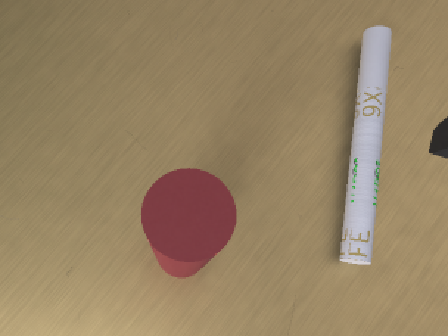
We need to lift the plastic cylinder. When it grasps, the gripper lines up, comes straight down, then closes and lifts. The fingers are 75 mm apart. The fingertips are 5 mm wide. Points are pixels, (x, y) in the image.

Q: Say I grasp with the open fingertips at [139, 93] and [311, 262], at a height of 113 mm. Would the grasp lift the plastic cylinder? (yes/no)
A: no
